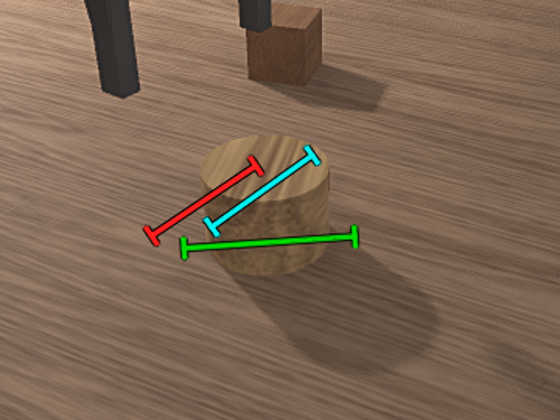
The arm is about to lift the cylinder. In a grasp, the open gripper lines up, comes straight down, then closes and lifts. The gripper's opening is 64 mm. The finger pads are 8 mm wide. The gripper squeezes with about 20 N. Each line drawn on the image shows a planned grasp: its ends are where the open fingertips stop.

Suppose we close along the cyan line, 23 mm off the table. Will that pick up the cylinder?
Yes.
